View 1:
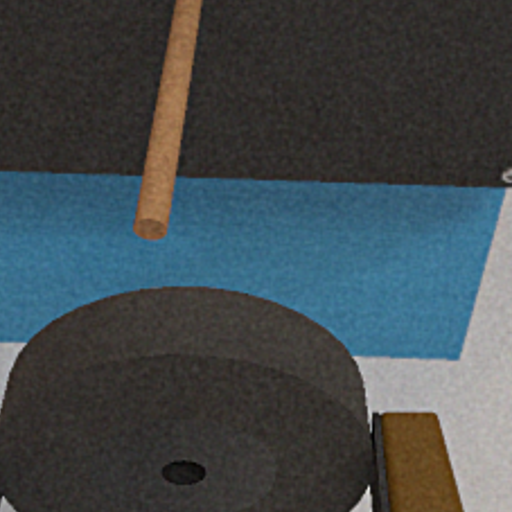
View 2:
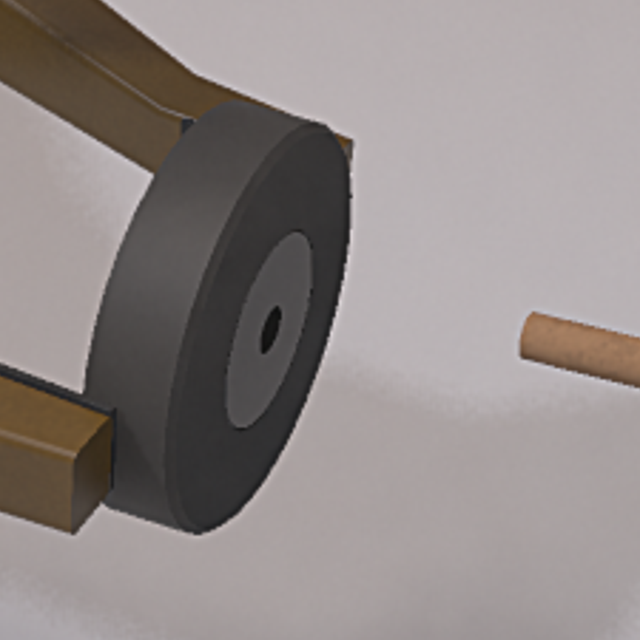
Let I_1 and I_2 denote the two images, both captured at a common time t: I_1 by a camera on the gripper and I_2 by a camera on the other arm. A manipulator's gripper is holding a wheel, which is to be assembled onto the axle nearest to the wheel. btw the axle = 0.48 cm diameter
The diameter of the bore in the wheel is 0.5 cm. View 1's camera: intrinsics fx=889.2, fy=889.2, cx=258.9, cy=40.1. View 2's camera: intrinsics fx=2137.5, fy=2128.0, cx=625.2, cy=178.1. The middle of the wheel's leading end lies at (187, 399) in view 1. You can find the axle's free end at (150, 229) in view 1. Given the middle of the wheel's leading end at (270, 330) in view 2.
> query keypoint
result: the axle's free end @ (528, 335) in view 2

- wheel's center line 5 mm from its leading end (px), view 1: (185, 438)
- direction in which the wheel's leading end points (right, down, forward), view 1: [-0.02, -0.57, 0.82]
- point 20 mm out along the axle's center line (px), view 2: (345, 290)
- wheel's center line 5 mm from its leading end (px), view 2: (224, 316)
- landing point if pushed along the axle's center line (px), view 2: (496, 388)
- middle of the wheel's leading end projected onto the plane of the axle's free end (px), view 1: (206, 234)
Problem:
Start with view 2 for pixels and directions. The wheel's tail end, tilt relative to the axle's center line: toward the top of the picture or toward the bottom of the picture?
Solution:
up
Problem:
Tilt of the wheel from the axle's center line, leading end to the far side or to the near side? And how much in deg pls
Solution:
6.7° to the far side
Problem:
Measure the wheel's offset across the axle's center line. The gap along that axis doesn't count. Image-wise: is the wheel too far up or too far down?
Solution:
Too far down
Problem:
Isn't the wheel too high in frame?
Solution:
No
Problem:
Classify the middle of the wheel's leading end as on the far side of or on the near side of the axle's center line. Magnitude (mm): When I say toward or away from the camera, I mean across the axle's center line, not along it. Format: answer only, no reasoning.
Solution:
5 mm to the near side
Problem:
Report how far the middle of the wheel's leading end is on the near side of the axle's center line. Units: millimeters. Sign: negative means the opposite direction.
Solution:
5
